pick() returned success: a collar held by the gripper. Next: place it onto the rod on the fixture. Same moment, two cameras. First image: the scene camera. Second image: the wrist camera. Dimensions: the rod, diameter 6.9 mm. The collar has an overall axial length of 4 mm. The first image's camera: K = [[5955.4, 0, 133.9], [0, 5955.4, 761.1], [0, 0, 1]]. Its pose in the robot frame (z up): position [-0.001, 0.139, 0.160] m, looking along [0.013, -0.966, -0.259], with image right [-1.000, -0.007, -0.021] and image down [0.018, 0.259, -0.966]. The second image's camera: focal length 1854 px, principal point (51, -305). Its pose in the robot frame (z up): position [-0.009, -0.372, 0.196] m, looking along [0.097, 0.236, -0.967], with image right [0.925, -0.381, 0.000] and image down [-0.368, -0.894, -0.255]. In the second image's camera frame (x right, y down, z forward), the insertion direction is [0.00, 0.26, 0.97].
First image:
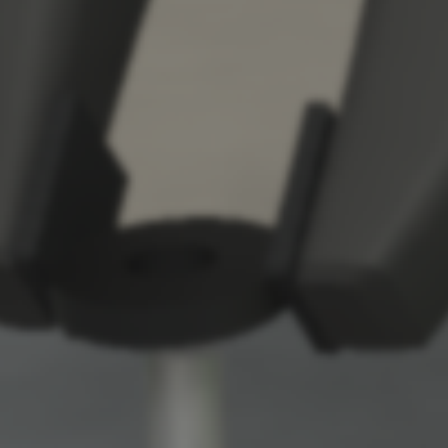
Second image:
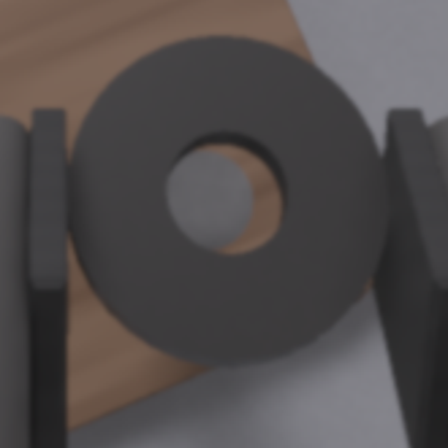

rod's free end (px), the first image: (185, 351)
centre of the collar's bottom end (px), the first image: (176, 304)
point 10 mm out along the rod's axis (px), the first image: (183, 239)
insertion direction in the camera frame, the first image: [0.02, 0.97, 0.26]
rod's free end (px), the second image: (204, 200)
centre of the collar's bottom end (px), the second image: (222, 203)
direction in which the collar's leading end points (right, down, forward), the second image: [-0.01, 0.45, 0.89]
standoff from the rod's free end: 0.004 m
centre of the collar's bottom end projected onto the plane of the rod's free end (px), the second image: (217, 203)
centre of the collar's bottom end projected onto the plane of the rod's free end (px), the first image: (176, 350)
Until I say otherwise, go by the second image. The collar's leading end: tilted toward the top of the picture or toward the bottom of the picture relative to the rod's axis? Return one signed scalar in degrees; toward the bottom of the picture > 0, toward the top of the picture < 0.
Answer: 12
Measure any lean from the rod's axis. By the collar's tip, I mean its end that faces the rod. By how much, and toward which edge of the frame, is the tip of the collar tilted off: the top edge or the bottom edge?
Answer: 12° toward the bottom edge
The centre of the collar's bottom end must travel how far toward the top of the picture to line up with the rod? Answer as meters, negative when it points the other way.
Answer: 0.000
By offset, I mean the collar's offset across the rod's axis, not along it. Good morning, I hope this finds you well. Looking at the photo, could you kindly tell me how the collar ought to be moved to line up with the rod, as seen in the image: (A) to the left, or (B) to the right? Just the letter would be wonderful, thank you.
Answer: A
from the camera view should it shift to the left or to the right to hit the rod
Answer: to the left
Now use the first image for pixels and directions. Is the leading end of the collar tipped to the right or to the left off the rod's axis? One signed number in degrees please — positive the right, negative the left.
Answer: 5
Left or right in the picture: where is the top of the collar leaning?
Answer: Left
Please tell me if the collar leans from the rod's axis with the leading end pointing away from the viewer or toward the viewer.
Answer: away
